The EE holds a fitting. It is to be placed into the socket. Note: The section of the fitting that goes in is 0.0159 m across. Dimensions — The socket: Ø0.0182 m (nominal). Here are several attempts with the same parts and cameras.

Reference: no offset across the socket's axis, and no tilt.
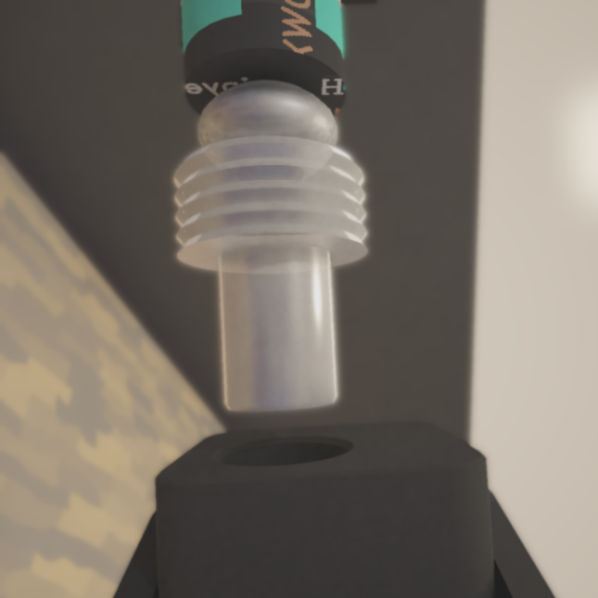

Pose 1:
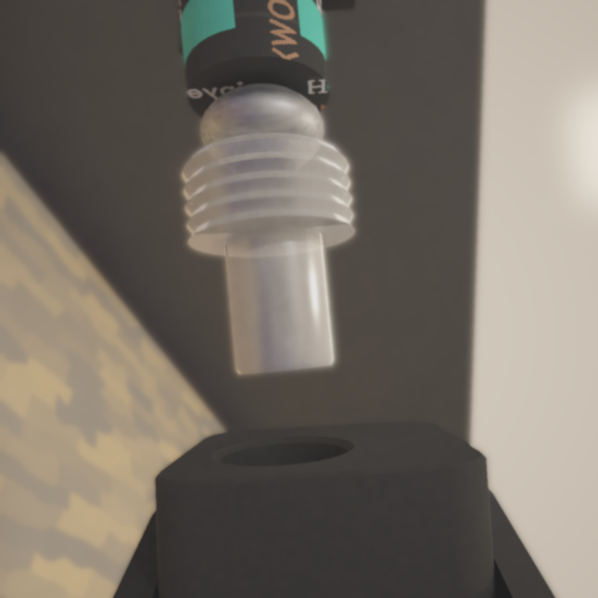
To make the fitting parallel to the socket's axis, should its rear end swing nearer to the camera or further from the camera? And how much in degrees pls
further, 1°
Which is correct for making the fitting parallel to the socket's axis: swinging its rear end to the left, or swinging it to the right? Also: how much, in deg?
right, 3°
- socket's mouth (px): [284, 449]

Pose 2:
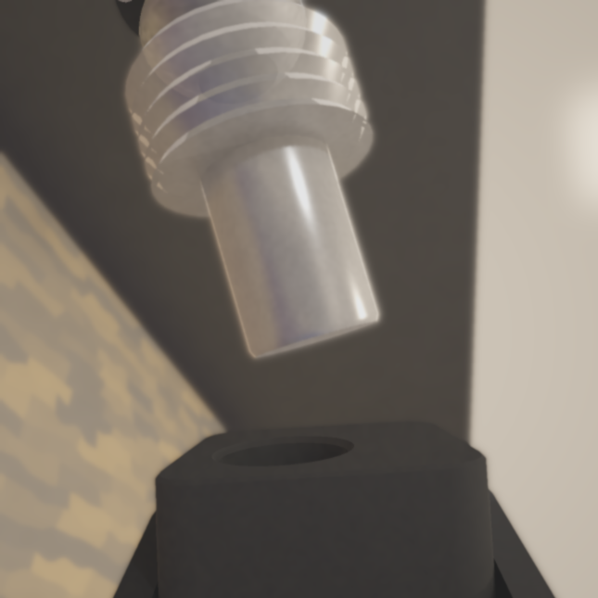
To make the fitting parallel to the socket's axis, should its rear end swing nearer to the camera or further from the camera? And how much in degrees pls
nearer, 2°
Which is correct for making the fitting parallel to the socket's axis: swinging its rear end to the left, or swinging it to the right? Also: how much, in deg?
right, 14°
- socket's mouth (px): [284, 449]

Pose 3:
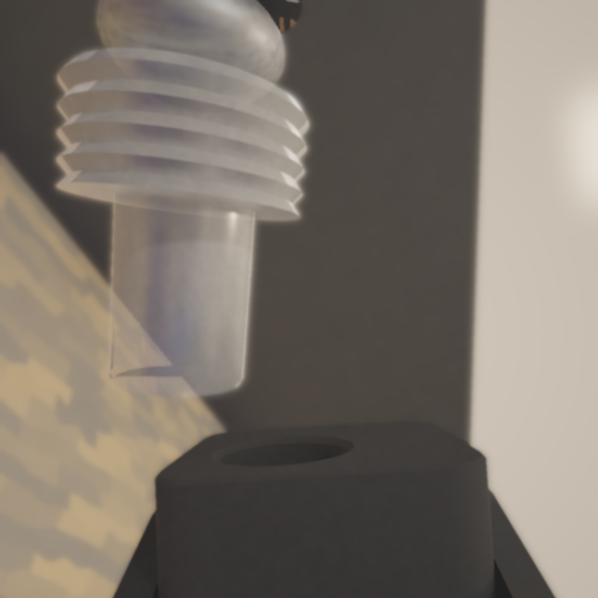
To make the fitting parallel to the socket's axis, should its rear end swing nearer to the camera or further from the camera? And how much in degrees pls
further, 12°
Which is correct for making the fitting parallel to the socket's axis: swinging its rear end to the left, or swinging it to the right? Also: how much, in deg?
left, 6°
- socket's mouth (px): [284, 449]

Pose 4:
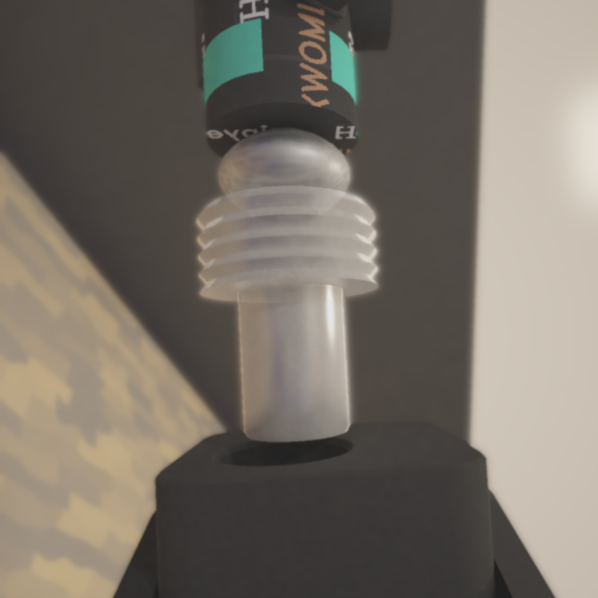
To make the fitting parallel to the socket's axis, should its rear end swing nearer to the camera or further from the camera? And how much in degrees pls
0°
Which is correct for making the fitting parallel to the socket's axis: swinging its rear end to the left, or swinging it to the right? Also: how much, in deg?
0°
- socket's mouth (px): [284, 449]

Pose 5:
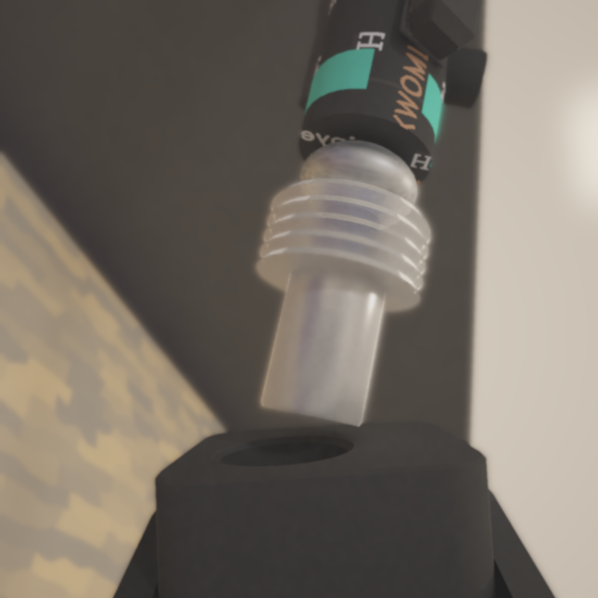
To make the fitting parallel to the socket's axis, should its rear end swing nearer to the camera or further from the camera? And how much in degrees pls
nearer, 8°
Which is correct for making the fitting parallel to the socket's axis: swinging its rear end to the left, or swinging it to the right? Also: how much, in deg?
left, 15°
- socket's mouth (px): [284, 449]

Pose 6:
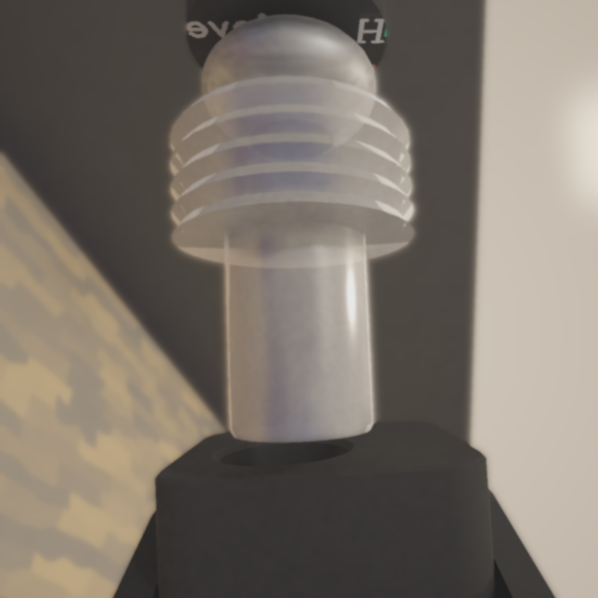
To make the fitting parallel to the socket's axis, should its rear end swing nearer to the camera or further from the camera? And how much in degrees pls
nearer, 2°
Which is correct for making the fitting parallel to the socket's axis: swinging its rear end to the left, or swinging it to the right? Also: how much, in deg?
left, 1°
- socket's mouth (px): [284, 449]

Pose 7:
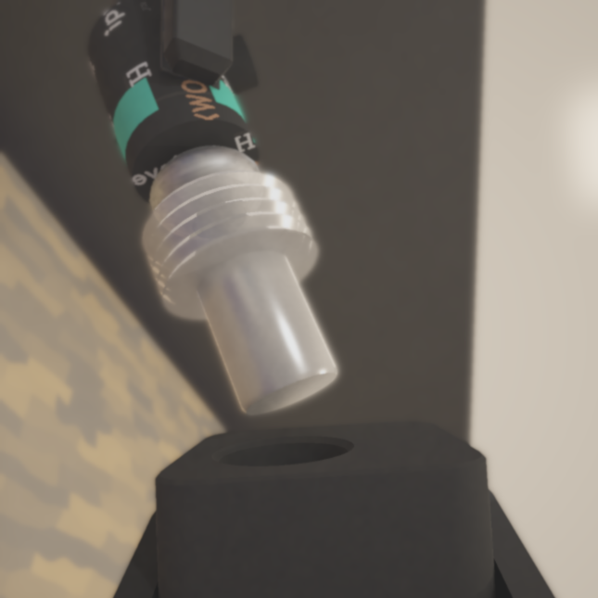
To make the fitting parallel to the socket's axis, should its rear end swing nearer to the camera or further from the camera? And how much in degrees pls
nearer, 17°
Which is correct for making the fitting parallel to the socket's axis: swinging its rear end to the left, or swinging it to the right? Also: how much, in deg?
right, 19°
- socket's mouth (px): [284, 449]
